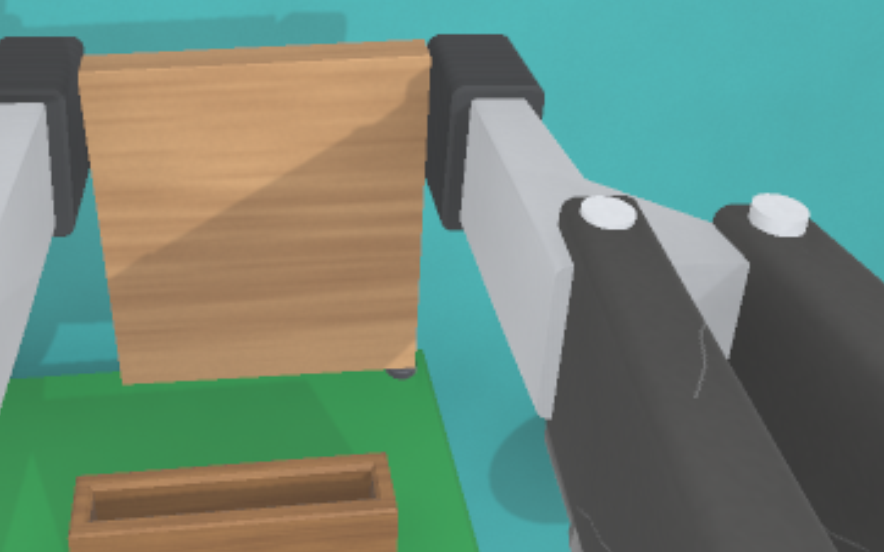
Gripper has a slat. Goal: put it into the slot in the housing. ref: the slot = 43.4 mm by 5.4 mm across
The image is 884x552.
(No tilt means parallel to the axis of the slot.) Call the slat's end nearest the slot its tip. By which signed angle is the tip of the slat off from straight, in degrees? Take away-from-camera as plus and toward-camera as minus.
+4°
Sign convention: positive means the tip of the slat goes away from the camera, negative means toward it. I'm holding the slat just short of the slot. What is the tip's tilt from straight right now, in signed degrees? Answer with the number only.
4
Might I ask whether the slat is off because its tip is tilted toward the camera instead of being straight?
No
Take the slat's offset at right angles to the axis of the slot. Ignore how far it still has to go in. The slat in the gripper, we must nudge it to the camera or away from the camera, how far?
To the camera, 2.5 mm.
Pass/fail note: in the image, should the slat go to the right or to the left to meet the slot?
To the left
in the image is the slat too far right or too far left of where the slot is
too far right
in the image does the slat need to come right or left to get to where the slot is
left
